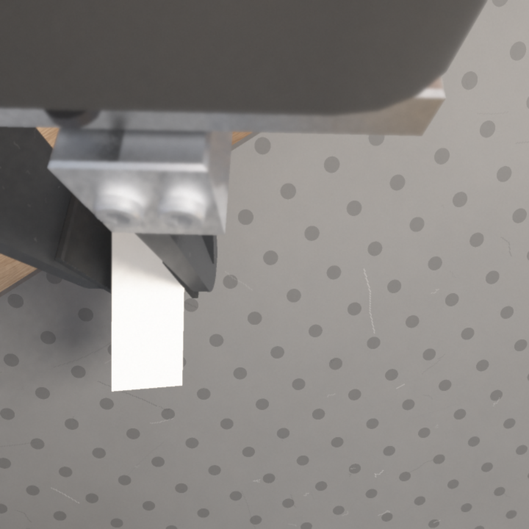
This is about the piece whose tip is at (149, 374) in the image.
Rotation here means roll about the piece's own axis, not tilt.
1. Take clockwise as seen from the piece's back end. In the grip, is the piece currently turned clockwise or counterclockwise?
Counterclockwise
